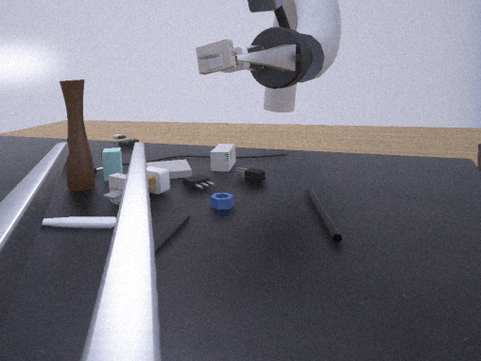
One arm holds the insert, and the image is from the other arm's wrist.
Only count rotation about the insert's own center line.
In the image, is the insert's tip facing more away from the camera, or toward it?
toward
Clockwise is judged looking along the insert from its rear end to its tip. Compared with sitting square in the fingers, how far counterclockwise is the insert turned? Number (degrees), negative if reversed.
-13
